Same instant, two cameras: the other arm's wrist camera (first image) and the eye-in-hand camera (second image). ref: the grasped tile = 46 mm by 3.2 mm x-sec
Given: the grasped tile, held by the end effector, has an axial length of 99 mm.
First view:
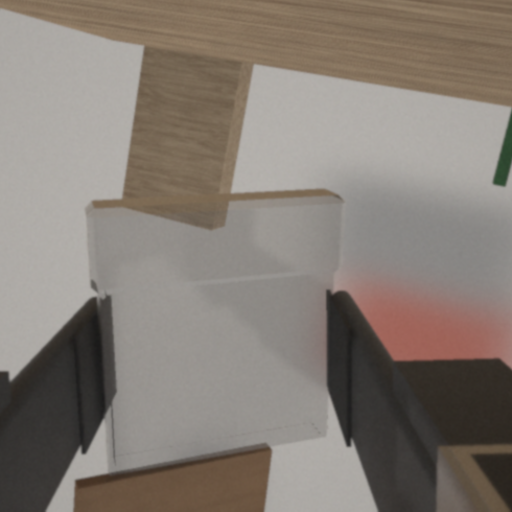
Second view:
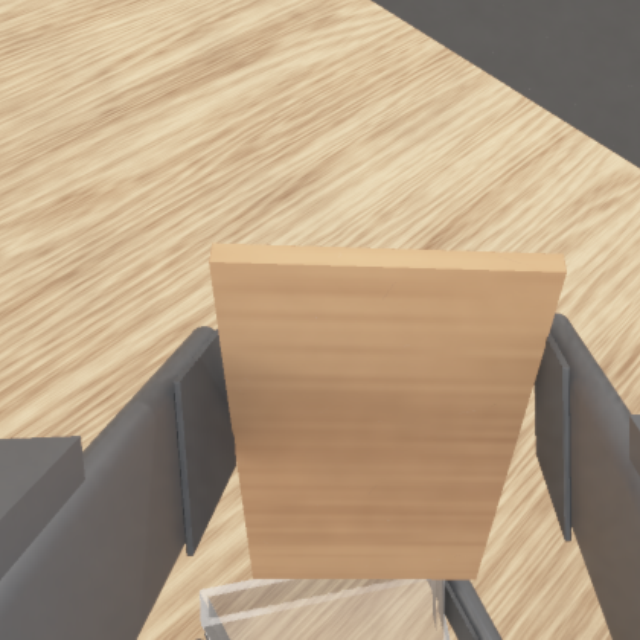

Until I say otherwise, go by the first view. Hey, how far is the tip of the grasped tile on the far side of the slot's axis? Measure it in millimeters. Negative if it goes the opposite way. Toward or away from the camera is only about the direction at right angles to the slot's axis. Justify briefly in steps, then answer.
The first view: tip at (180,463), slot at (219,445)
The second view: tip at (365,572), slot at (322,583)
Let g be the gap along the axis, d the offset away from the first view's camera, and s the offset to the right in the first view
s ≈ -8.9 mm
In the first view it looks 3.6 mm out along the axis: 0.83 g - 0.55 d - 0.02 s = 3.6
In the second view it looks -0.6 mm out along the axis: 0.37 g + 0.92 d - 0.09 s = -0.6
Solving: g = 2.5 mm, d = -2.5 mm
=> -2.5

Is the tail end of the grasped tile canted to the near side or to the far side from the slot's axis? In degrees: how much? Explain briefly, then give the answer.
Tip at (180,463)
10 mm back along its center line: (176,501)
If it were straight, that would be at (181,501)
The difference has a component of 0.6 px to the near side
At about 2.94 px/mm, that's 0.6 / 2.94 = 0.2 mm
Its tail end leans asin(0.2 / 10) = 1° that way, so its tip points to the far side
=> 1 deg to the near side

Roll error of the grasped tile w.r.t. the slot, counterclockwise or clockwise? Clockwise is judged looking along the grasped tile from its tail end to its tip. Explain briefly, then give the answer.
Across its tip, its midline runs from (76,483) to (269,445)
Matched to the slot, that would run from (74,472) to (275,454)
So it's rolled about 10° clockwise
=> clockwise

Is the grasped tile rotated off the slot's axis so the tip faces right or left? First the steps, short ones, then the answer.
Tip at (180,463)
10 mm back along its center line: (176,501)
If it were straight, that would be at (181,501)
The difference has a component of 4.3 px left
At about 4.41 px/mm, that's 4.3 / 4.41 = 1.0 mm
Its tail end leans asin(1.0 / 10) = 6° that way, so its tip points right
=> right

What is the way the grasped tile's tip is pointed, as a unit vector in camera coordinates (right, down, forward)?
[0.11, -0.97, -0.22]

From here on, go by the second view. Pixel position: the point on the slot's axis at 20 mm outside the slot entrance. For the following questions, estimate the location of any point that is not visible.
(311,543)

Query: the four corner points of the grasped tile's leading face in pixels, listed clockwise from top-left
(254,564), (474,564), (476,579), (253,579)

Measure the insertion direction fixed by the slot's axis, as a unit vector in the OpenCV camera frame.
[0.02, 0.67, 0.74]

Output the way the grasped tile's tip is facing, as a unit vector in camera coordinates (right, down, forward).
[-0.08, 0.68, 0.73]

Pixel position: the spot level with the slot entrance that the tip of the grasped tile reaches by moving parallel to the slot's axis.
(366,576)

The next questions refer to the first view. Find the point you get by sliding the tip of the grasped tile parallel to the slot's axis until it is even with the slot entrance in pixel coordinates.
(180,453)
